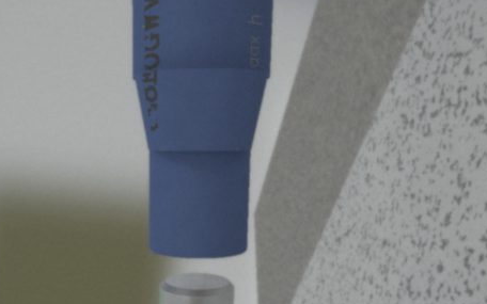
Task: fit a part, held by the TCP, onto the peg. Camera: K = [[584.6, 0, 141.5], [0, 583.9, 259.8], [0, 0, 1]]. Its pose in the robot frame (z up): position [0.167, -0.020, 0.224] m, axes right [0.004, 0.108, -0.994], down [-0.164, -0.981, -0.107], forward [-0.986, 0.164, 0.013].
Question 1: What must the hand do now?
It's lined up and straight, so slide it straight on.

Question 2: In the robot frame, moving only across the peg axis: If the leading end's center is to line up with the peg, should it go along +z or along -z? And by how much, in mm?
0 mm

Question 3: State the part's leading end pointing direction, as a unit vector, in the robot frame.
[-0.37, -0.92, -0.11]

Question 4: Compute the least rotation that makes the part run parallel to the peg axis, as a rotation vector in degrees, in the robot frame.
[0, 0, -1]

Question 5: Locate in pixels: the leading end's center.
(197, 248)

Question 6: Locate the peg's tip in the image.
(197, 280)

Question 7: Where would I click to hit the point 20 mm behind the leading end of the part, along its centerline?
(199, 157)

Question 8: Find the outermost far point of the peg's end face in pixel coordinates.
(197, 272)

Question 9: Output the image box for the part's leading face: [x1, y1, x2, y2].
[149, 240, 247, 259]

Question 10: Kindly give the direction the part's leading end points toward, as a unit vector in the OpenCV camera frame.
[0.00, 0.98, 0.21]

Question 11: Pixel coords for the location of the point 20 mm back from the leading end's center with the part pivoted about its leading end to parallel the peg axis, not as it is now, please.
(199, 157)

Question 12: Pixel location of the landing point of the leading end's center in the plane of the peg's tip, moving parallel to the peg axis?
(197, 280)
